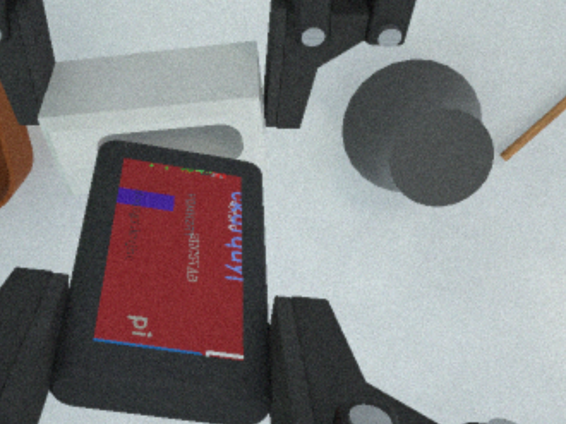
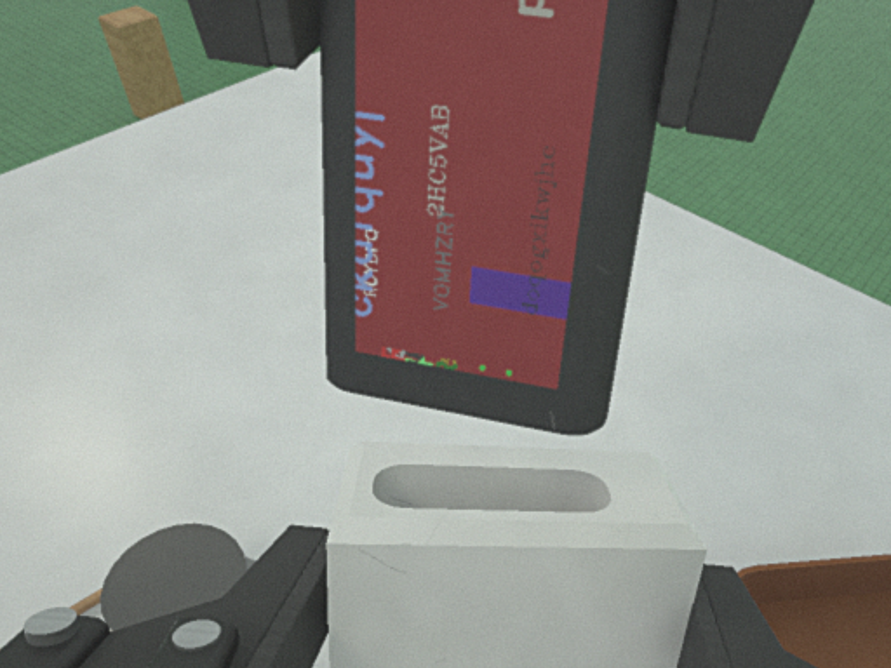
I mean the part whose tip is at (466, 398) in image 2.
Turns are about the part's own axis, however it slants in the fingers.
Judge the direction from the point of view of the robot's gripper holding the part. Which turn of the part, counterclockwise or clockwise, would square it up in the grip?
counterclockwise

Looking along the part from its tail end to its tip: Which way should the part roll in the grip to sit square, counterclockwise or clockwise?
counterclockwise

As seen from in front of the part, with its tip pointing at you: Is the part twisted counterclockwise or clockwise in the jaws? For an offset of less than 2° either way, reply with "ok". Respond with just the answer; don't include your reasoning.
counterclockwise

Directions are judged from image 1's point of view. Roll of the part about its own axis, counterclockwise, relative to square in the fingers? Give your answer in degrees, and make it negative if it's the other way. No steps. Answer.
-6
